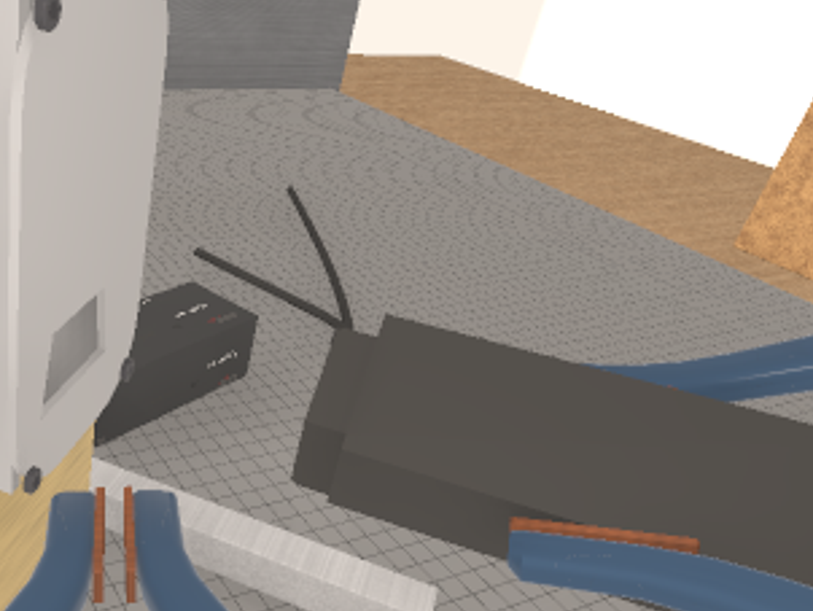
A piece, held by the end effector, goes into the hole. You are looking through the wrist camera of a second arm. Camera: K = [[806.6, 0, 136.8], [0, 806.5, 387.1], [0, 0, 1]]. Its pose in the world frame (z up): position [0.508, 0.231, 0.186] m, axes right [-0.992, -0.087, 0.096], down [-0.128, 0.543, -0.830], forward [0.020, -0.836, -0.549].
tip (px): [316, 396]
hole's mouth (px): [77, 347]
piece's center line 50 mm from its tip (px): [599, 480]
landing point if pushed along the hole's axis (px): [93, 331]
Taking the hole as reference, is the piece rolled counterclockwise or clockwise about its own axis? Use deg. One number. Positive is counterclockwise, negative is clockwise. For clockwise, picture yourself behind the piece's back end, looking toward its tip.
25
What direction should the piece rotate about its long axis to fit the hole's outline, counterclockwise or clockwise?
clockwise
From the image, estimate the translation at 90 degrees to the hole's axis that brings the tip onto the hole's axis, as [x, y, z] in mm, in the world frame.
[2.2, 6.9, -0.1]
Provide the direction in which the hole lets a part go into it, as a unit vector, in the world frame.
[0.95, -0.30, 0.00]
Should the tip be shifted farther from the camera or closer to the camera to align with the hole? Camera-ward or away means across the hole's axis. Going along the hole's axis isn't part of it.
closer
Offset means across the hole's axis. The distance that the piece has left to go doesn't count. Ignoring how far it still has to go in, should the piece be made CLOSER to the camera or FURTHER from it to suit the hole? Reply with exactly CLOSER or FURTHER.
CLOSER
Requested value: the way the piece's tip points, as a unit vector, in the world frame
[0.95, -0.30, 0.00]
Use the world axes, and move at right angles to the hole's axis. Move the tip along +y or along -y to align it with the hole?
+y
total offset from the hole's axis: 7 mm
